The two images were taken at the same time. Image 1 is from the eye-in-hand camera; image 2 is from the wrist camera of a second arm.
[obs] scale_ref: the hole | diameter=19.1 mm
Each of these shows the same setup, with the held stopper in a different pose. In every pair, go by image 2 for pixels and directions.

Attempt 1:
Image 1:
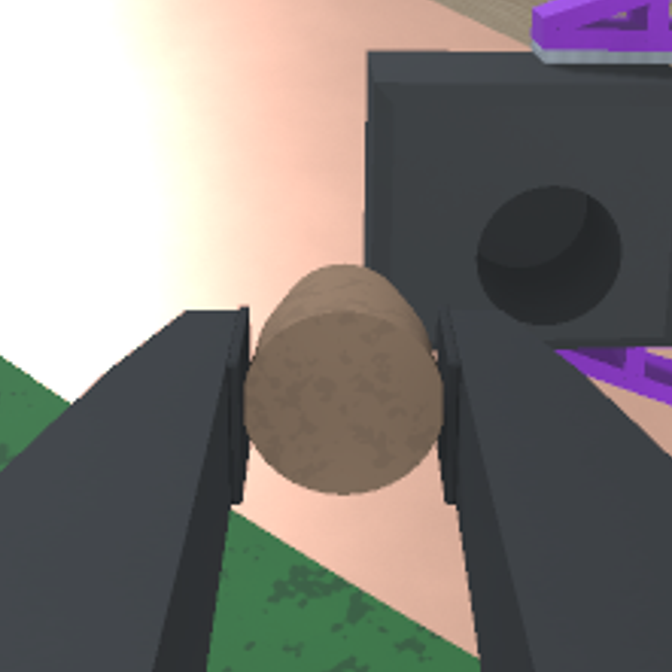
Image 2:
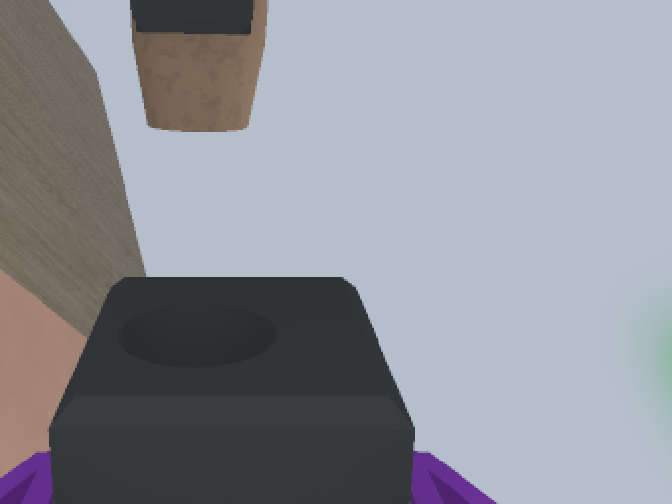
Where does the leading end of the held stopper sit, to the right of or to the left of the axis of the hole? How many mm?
Right, 0.4 mm

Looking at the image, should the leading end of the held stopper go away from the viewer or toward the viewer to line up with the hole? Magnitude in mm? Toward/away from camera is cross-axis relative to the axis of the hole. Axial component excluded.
Toward, 27.2 mm

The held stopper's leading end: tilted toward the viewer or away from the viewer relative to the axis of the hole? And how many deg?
Toward, 2°

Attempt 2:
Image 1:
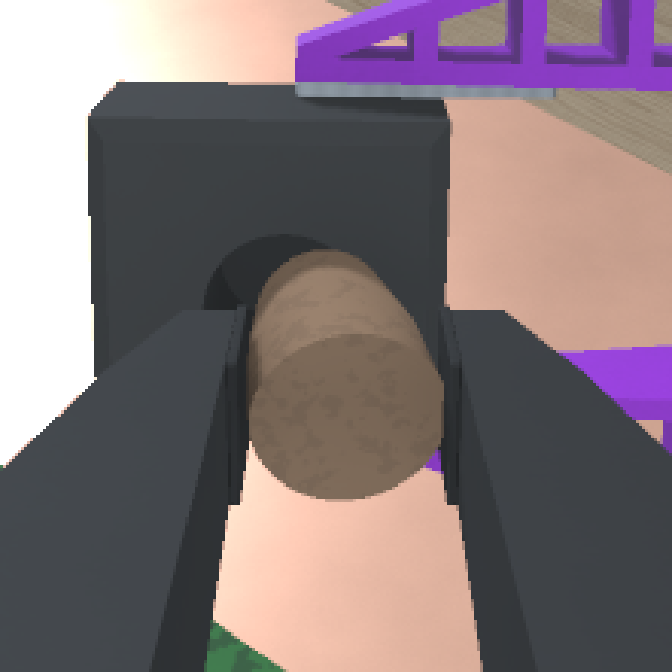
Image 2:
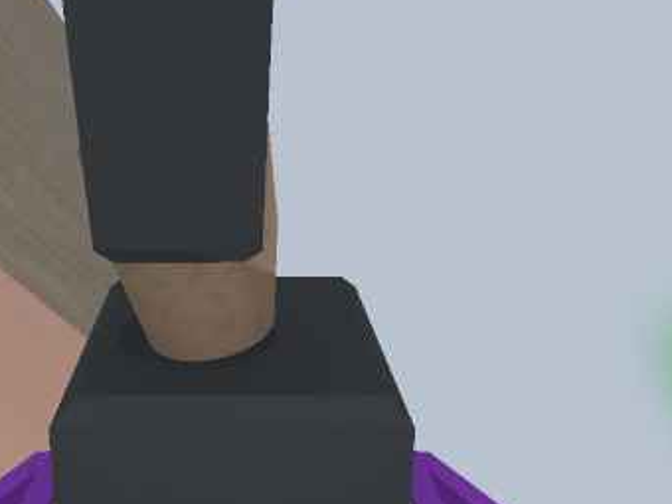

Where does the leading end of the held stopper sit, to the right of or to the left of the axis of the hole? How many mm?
Right, 1.6 mm

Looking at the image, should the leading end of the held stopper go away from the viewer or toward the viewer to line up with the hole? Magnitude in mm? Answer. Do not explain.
Away, 4.3 mm

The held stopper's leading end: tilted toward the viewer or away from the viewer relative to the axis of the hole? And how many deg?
Away, 7°
